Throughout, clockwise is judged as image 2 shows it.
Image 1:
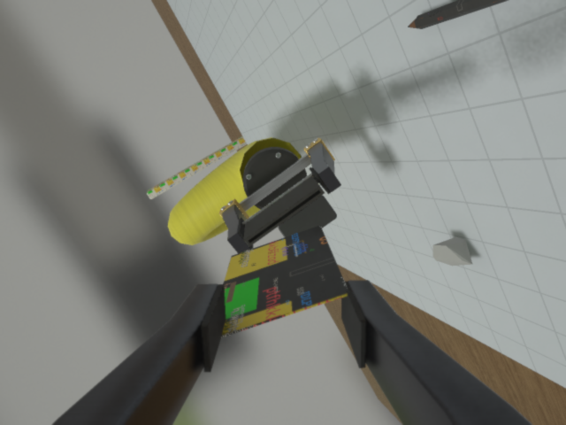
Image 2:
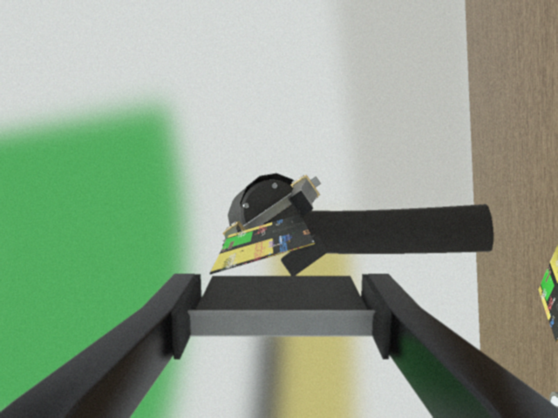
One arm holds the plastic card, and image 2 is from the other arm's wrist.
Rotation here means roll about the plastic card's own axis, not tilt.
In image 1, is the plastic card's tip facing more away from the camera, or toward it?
Away
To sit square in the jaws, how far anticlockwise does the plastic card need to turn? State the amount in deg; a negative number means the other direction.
+18
